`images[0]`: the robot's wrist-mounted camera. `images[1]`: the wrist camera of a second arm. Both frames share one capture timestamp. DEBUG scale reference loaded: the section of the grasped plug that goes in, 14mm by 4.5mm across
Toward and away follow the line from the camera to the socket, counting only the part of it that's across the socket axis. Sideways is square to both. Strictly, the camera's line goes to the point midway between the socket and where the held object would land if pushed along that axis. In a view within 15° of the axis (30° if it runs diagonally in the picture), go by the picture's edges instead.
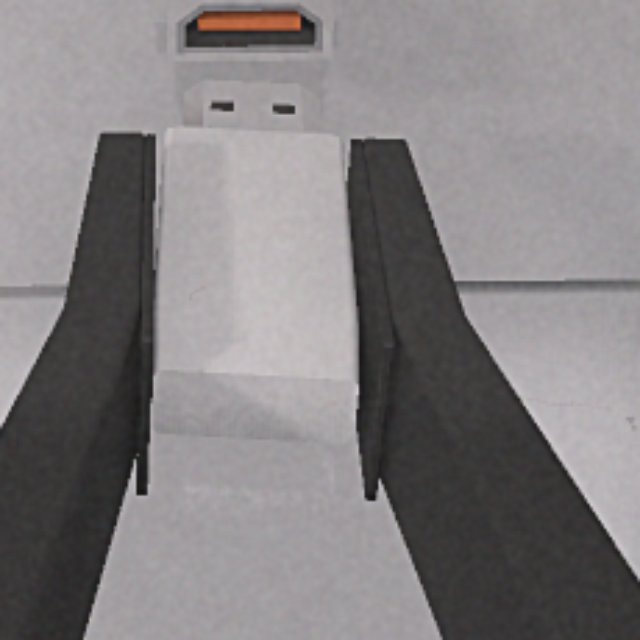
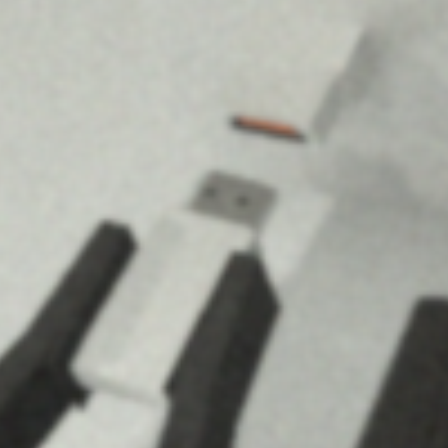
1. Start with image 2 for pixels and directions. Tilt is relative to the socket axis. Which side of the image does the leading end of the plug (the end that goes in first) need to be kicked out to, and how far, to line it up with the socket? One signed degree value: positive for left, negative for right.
2°
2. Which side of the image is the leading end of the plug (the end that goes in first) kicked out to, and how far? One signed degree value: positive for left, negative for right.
-2°
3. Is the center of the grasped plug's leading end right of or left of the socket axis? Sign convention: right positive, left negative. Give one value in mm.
+0.3
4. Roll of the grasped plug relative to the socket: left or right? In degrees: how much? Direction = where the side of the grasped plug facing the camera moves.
right, 3°
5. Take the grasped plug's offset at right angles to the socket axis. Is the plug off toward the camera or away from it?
away
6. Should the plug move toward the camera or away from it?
toward
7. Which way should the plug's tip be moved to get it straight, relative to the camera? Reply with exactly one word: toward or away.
away
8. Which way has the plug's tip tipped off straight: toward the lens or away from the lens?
Toward the lens, by 2°.
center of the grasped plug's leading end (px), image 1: (251, 97)
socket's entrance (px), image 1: (249, 28)
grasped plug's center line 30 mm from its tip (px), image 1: (253, 325)
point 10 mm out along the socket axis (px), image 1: (254, 86)
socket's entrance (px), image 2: (267, 128)
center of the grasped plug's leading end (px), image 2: (241, 182)
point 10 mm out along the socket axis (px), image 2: (241, 177)
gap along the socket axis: 10.3 mm
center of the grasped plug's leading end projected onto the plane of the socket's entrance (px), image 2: (267, 132)
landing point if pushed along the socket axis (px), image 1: (247, 37)
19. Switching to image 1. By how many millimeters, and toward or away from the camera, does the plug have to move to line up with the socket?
1.2 mm toward the camera.
